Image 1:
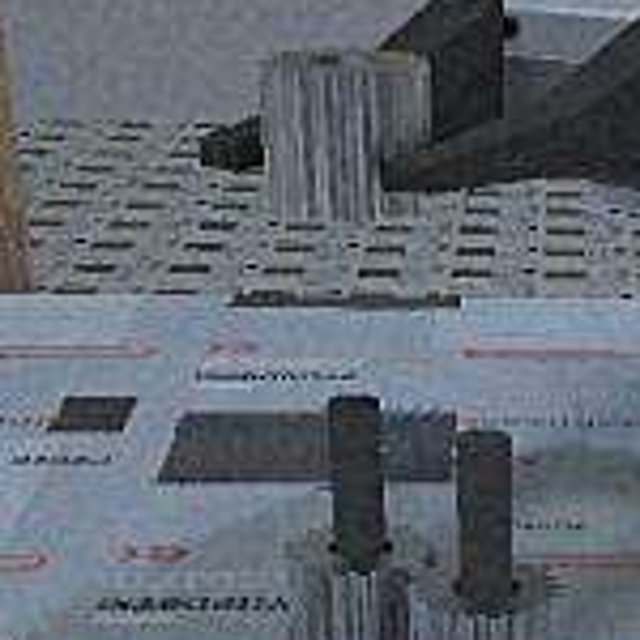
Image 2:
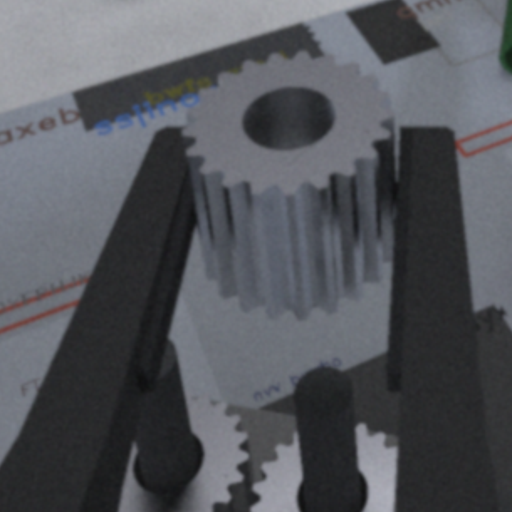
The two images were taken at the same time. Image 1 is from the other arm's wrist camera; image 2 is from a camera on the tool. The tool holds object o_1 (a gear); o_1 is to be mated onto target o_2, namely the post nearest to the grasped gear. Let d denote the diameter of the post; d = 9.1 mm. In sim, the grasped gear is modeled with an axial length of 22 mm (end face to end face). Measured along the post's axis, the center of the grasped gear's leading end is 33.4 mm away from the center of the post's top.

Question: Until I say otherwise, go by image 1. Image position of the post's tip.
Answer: (353, 402)
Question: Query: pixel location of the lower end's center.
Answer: (350, 203)
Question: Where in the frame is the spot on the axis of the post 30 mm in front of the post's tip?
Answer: (344, 224)
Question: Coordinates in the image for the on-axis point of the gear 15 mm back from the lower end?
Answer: (345, 107)
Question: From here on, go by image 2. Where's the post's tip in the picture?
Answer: (323, 392)
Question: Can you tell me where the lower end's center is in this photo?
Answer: (301, 240)
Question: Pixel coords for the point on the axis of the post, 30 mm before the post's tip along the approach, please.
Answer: (310, 255)
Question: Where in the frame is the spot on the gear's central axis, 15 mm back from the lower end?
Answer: (293, 159)
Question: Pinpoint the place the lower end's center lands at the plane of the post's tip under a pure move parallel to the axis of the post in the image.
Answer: (316, 394)
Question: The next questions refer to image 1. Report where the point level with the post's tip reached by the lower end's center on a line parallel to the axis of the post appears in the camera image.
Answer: (359, 402)
